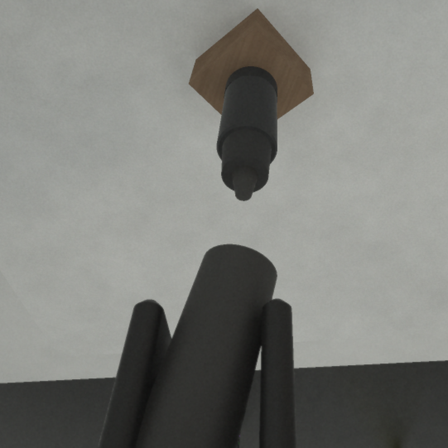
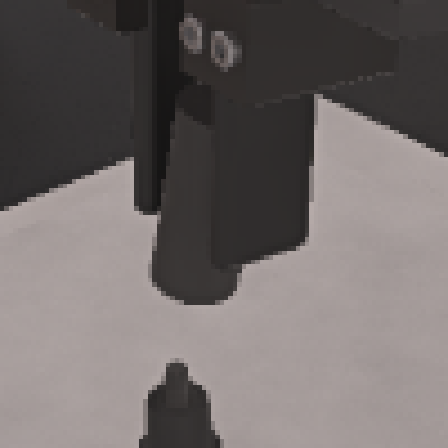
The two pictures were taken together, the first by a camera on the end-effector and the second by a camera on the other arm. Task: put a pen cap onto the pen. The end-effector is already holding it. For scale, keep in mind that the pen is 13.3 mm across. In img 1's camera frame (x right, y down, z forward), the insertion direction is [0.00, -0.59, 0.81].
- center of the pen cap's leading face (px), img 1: [240, 268]
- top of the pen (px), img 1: [243, 194]
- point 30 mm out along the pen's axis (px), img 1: [235, 300]
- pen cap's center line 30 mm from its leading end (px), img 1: [194, 414]
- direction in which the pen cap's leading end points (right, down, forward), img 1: [0.20, -0.63, 0.75]
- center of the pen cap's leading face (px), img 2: [194, 277]
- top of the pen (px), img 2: [176, 367]
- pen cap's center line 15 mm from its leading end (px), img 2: [206, 213]
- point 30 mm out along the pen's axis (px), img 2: [169, 230]
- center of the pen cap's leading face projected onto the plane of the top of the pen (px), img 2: [197, 358]
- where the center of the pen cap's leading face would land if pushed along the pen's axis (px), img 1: [244, 209]
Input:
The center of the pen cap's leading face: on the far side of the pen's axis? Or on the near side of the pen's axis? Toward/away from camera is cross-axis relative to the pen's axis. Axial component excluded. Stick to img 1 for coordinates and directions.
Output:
far side
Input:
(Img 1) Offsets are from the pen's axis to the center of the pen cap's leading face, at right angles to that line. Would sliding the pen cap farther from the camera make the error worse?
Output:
Yes
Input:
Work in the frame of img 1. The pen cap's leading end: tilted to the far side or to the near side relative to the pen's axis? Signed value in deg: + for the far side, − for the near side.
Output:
-5
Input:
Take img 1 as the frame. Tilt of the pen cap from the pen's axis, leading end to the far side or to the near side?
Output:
near side
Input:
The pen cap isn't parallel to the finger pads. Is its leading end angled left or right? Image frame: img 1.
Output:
right
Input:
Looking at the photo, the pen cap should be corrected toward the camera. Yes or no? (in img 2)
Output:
Yes
